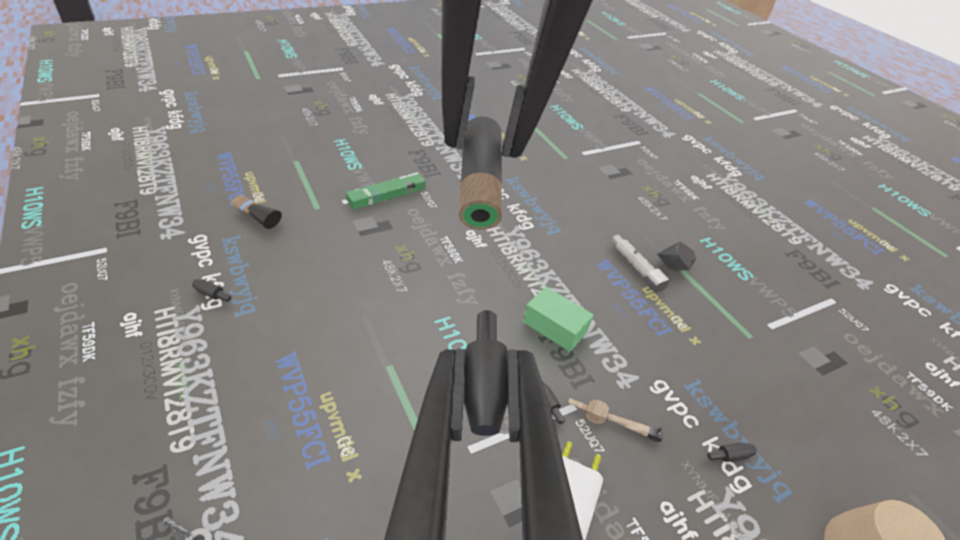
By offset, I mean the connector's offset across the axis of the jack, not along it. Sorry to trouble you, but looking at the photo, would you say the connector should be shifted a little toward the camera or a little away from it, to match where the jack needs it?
toward
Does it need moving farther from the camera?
No.
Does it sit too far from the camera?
Yes.
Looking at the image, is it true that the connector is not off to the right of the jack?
No
